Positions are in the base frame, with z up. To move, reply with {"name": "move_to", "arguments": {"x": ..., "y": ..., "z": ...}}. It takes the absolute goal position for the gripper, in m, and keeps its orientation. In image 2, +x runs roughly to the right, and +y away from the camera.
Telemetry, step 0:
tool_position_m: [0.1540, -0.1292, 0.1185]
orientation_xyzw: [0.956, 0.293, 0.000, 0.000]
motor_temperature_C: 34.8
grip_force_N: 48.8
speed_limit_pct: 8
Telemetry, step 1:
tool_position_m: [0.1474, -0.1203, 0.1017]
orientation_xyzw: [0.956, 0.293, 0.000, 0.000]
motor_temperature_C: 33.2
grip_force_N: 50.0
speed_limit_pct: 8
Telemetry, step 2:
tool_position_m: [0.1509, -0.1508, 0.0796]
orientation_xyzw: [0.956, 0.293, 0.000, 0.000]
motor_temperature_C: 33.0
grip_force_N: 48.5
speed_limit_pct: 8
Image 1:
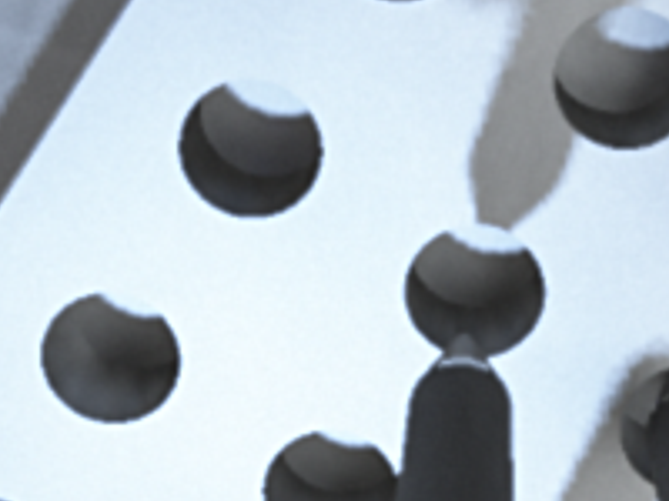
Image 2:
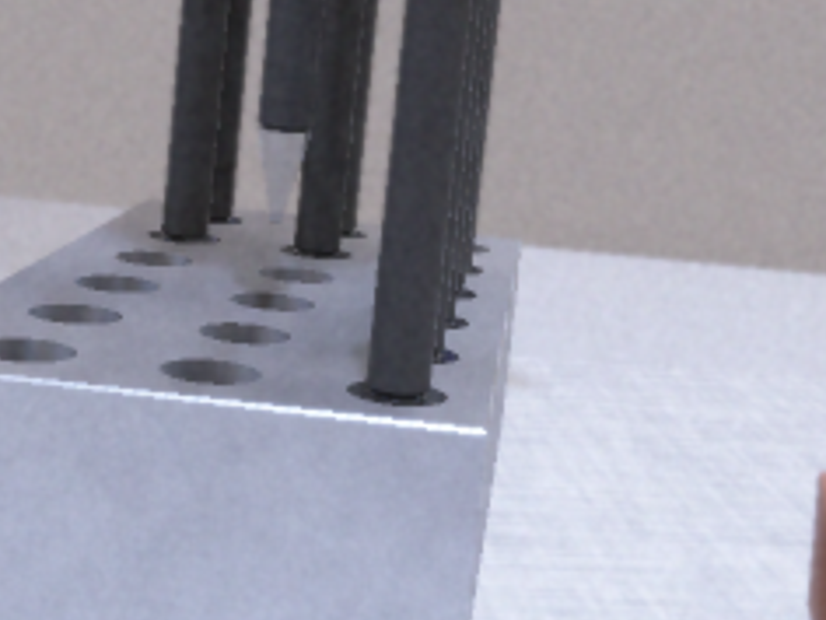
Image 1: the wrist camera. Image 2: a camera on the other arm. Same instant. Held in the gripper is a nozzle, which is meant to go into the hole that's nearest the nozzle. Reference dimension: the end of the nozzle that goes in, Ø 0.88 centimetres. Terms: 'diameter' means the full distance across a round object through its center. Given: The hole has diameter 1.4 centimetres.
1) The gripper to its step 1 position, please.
{"name": "move_to", "arguments": {"x": 0.1474, "y": -0.1203, "z": 0.1017}}
